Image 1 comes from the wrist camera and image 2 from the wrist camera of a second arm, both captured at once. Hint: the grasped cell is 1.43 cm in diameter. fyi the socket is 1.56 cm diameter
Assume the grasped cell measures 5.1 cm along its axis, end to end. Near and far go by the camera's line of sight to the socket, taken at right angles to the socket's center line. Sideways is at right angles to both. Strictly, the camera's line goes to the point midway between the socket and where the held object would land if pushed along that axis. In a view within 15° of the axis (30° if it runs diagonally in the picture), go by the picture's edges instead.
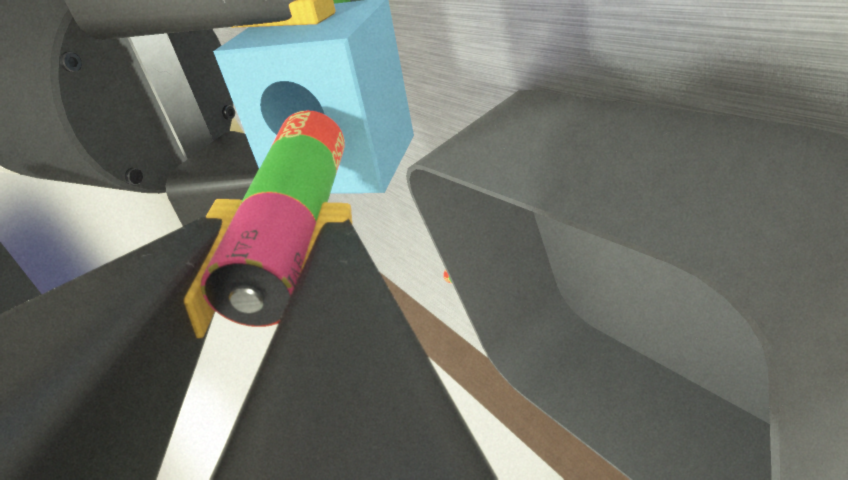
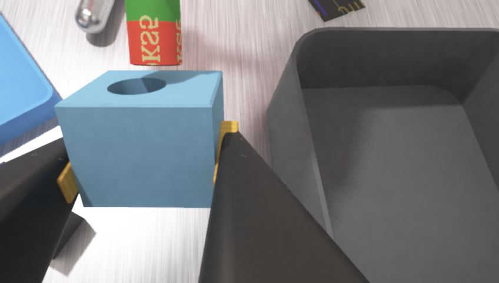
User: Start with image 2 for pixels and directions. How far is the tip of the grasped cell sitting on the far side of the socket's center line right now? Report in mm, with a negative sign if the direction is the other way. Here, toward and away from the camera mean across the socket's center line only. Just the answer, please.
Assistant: 3.9
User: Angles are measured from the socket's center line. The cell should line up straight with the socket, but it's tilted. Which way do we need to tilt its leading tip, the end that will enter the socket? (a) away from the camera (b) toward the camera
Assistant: a
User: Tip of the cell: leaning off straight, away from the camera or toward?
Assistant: Toward
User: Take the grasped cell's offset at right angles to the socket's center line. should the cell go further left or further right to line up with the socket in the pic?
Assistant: further left
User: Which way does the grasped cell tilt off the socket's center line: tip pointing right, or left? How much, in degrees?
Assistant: 4° left
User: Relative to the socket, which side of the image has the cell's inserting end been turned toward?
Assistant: Left
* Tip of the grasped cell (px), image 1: [312, 139]
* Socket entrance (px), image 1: [292, 114]
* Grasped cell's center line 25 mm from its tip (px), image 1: [286, 203]
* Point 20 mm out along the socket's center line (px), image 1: [251, 158]
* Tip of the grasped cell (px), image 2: [156, 64]
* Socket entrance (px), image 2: [137, 85]
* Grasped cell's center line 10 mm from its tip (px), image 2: [154, 27]
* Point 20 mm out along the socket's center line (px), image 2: [124, 6]
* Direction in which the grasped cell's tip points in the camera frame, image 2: [-0.02, 0.96, 0.27]
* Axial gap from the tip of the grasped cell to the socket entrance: 4.4 mm
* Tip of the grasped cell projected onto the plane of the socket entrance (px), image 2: [158, 80]
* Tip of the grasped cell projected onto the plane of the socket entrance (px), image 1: [320, 130]
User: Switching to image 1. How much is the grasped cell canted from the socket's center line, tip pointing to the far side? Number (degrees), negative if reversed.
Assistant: 8
